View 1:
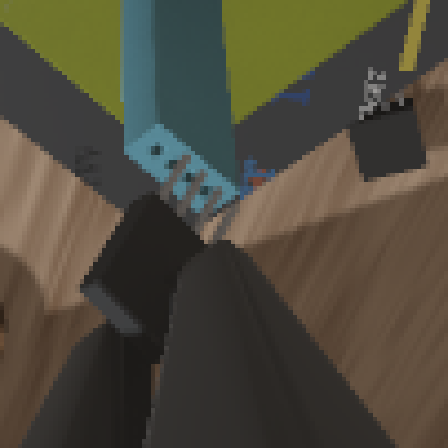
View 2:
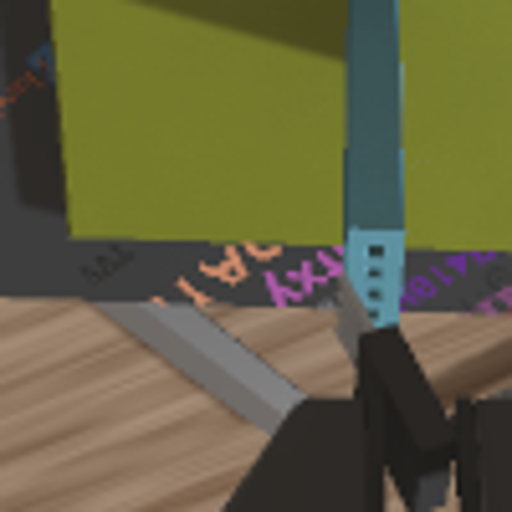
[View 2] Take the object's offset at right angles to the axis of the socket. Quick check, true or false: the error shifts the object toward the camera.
True

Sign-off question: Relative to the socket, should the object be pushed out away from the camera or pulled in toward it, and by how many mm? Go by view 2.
Out away from the camera, 0.9 mm

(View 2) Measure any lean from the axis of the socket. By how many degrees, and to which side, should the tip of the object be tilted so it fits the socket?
24° to the right

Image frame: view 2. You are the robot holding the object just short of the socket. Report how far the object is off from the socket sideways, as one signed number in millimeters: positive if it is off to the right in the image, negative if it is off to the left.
-3.1 mm

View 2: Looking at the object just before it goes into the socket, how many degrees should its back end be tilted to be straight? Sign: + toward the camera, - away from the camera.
+14°
